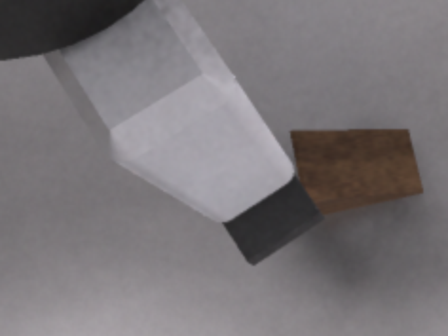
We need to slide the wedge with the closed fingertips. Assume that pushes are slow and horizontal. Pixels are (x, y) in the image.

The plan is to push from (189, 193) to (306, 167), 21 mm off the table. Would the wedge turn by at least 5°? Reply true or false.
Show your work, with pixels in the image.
In the image, it goes mostly right.
The center of mass is at (346, 170). Projected to the push's height, it's at (342, 159).
The push's line passes through the center of mass.
Pushing right, through the center of mass, slides it with almost no turn.
Answer: false
